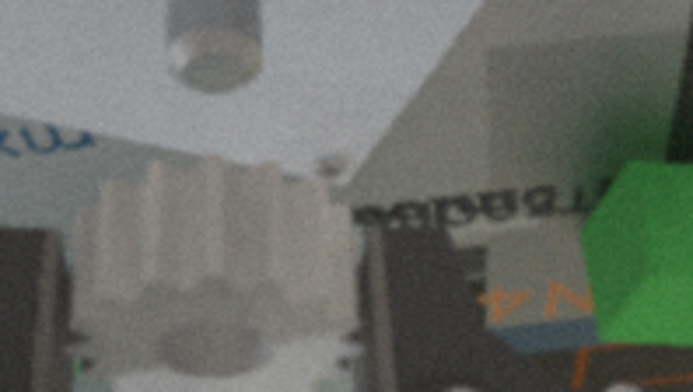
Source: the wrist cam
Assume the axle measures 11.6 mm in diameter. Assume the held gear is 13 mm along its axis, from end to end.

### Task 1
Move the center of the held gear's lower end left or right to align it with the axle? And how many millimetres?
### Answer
0.0 mm
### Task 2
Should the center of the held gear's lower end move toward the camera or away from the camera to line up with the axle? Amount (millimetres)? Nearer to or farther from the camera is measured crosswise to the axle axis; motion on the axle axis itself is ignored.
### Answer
Toward, 0.8 mm
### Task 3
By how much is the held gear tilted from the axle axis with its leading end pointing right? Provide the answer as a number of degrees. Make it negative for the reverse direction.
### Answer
0
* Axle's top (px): (214, 74)
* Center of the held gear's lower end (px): (214, 239)
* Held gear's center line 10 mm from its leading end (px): (214, 322)
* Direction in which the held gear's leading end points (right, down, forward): [0.00, -0.83, 0.56]
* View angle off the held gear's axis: 57 degrees
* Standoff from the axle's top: 22.6 mm
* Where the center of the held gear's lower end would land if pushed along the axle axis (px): (214, 78)
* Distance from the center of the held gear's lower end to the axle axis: 0.8 mm
